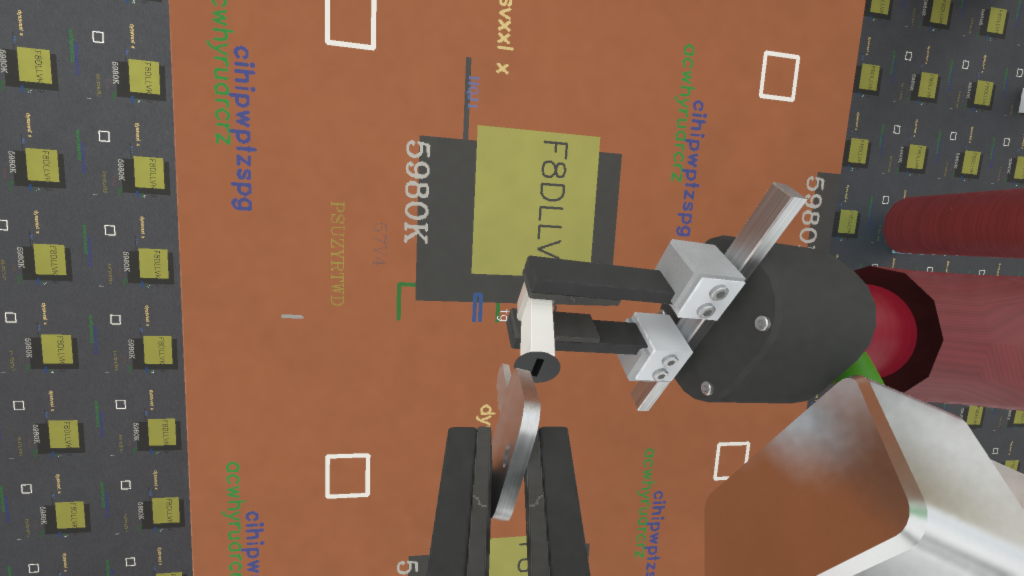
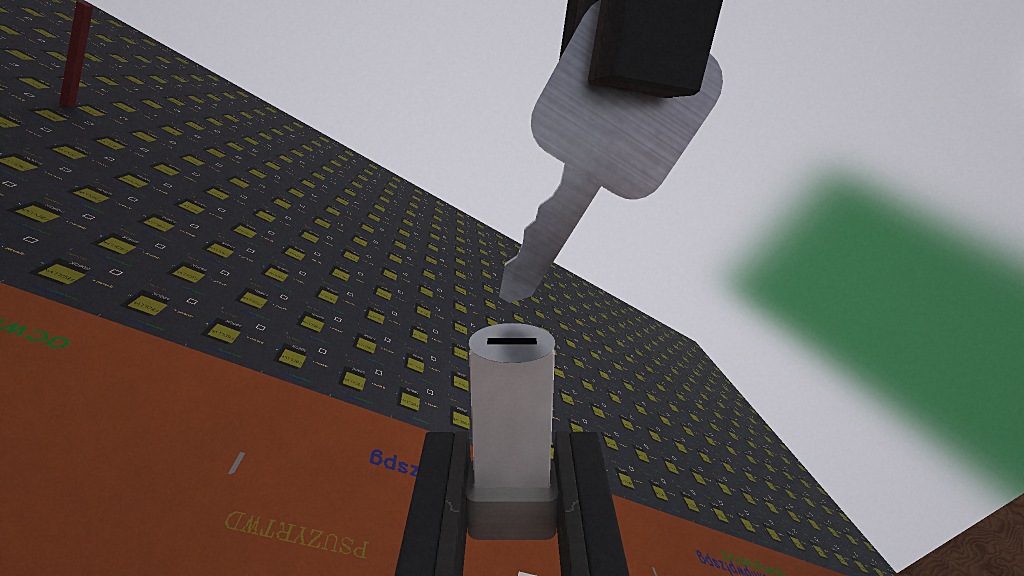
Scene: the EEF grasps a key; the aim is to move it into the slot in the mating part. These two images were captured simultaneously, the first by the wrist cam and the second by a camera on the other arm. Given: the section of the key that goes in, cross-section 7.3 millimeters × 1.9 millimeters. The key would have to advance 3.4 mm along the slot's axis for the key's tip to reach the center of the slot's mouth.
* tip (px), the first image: [501, 373]
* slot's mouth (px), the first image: [537, 367]
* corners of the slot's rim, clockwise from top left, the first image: [537, 357], [544, 359], [537, 376], [529, 375]
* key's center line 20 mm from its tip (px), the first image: [506, 403]
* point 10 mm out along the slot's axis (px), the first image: [537, 396]
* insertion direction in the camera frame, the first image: [0.04, -0.61, 0.79]
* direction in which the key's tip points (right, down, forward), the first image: [-0.08, -0.15, 0.99]
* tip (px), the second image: [504, 298]
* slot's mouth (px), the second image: [512, 341]
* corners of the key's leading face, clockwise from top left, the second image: [499, 293], [510, 299], [509, 303], [498, 296]
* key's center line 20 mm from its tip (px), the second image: [566, 197]
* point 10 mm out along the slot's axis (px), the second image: [512, 279]
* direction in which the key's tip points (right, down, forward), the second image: [-0.50, 0.82, 0.28]
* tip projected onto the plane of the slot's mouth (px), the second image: [504, 315]
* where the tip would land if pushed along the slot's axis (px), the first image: [502, 363]
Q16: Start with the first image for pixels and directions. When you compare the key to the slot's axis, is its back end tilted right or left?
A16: right
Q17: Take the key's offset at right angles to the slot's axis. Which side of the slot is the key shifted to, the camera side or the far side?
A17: The camera side, 1.0 mm.
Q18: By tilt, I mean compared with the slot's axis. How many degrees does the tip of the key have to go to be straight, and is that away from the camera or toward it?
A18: 30°, toward the camera
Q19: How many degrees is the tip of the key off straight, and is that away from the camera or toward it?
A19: 30°, away from the camera
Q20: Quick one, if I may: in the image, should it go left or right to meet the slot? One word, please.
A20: right
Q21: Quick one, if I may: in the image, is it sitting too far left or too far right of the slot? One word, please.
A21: left
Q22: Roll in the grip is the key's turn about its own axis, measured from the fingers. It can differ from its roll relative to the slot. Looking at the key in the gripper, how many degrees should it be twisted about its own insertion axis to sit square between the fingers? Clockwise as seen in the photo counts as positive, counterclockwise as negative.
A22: -16°
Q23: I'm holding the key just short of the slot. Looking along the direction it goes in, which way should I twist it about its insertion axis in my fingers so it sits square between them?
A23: Counterclockwise
